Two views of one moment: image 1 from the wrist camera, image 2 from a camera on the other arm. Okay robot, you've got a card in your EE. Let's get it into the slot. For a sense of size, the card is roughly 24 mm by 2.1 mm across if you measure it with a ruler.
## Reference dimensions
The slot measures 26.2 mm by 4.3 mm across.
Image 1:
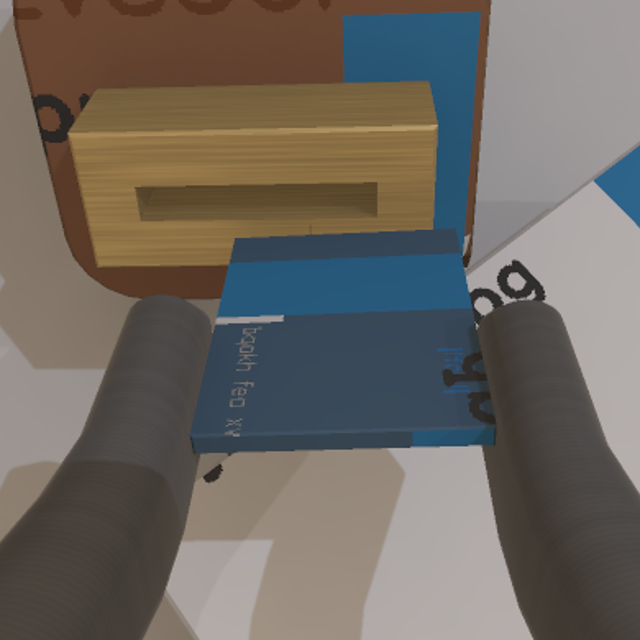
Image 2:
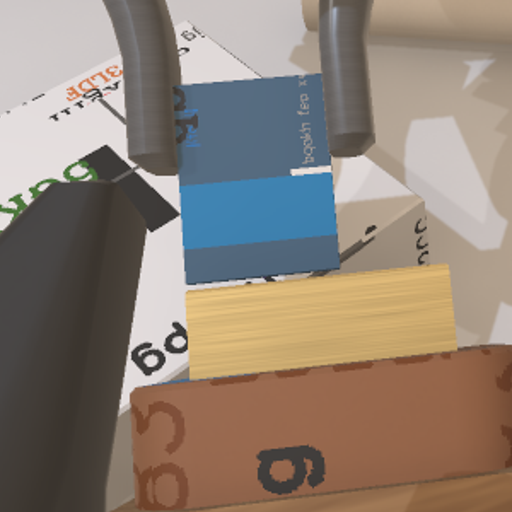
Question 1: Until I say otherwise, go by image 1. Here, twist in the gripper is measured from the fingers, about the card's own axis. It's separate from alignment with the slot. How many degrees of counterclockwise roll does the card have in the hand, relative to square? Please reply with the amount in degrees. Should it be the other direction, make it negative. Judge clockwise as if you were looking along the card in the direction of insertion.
4
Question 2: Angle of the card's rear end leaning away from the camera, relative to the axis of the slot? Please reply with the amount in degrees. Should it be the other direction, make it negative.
-1
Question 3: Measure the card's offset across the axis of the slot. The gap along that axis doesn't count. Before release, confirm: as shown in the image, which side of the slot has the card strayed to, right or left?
Right
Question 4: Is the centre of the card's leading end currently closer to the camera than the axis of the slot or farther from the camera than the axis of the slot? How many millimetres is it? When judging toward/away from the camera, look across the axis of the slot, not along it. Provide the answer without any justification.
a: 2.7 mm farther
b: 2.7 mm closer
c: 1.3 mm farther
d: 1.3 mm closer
a
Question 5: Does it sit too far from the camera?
Yes.
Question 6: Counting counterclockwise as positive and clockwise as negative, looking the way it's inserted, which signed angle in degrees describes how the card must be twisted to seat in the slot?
-2°
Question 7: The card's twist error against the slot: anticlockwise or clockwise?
The twist error is anticlockwise.
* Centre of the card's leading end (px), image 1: (344, 240)
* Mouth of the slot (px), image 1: (256, 202)
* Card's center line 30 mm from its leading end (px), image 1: (342, 424)
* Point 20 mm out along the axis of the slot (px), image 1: (236, 308)
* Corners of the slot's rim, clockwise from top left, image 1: (134, 186), (377, 182), (377, 217), (140, 221)
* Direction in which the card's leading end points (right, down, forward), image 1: [0.03, -0.56, 0.83]
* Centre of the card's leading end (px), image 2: (264, 277)
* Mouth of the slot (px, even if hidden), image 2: (323, 279)
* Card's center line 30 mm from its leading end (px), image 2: (250, 92)
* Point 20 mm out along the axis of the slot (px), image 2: (312, 153)
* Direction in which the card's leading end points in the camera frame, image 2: [0.11, 0.98, -0.15]
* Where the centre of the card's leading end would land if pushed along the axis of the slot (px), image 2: (265, 287)
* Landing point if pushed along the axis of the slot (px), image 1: (345, 233)
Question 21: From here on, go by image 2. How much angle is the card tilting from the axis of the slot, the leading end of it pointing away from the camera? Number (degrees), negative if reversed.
1
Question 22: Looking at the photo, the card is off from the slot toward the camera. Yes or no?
No
